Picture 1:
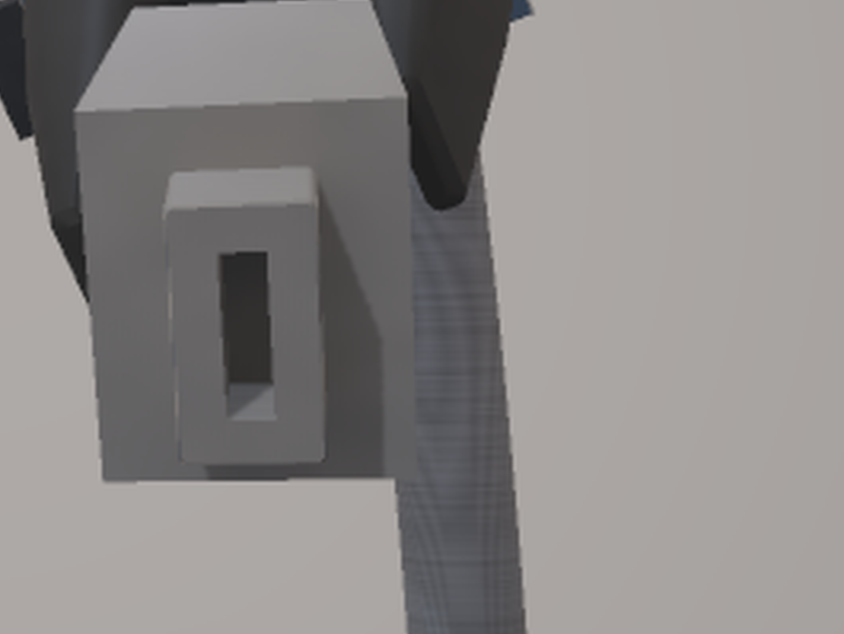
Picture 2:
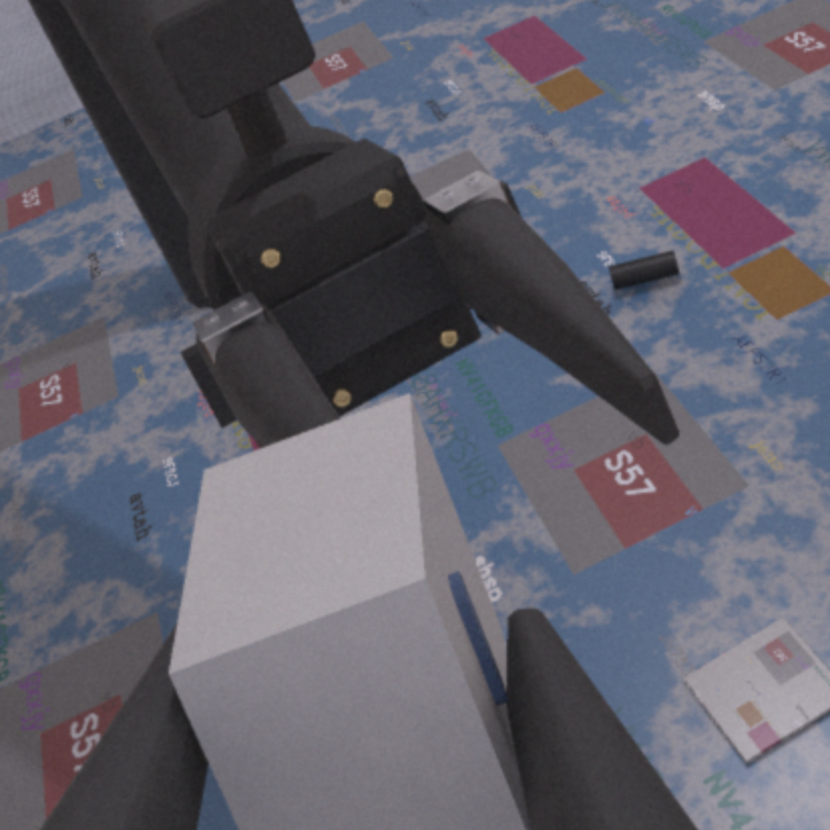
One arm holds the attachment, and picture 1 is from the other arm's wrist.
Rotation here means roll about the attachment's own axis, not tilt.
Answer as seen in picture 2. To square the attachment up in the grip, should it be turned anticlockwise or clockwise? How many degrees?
Clockwise, 20°
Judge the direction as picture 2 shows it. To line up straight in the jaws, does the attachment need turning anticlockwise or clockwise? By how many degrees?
Clockwise, 20°
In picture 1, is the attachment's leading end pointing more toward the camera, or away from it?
Toward
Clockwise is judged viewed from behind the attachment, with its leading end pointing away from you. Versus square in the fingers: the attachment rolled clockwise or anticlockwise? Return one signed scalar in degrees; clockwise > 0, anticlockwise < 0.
-20
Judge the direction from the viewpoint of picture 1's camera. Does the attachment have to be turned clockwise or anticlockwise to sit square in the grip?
Anticlockwise
